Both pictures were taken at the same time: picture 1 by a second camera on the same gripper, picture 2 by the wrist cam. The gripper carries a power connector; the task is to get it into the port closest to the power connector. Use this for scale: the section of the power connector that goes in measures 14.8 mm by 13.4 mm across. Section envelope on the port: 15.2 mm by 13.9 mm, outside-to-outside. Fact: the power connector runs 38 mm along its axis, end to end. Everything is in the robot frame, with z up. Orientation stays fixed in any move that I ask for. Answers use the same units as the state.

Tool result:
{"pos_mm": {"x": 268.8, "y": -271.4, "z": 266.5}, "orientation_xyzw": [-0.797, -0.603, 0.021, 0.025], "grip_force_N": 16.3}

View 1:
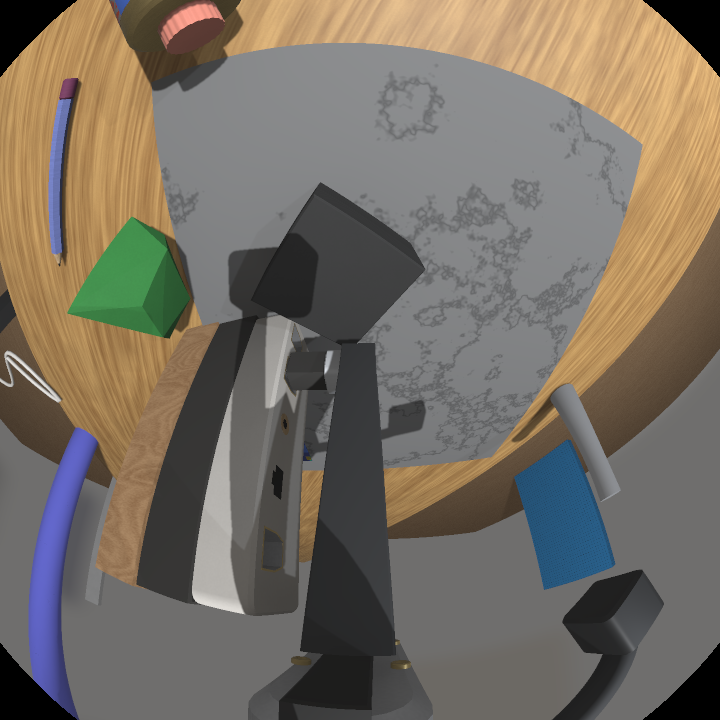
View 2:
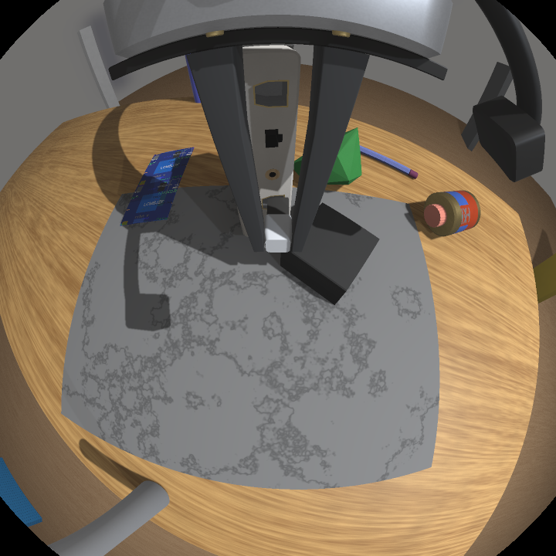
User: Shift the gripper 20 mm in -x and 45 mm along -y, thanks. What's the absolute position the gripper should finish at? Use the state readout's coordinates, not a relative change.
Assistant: {"x": 248.8, "y": -316.4, "z": 266.5}
